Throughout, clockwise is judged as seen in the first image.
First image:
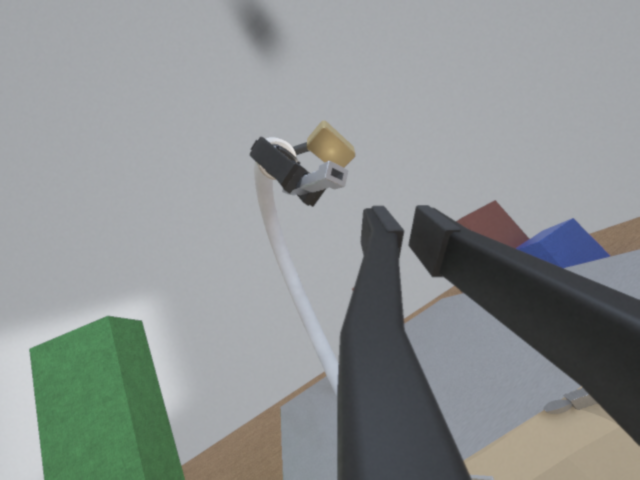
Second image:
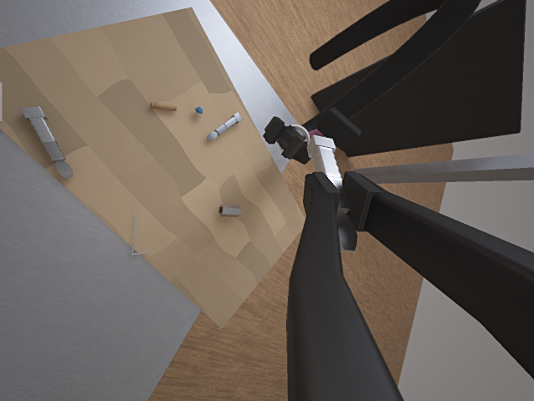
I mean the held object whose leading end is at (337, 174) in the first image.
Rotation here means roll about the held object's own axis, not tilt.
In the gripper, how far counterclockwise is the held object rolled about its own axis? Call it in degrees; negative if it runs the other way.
13
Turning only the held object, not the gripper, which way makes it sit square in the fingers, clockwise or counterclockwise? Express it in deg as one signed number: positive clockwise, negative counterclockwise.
13
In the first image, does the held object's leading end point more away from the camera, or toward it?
Toward
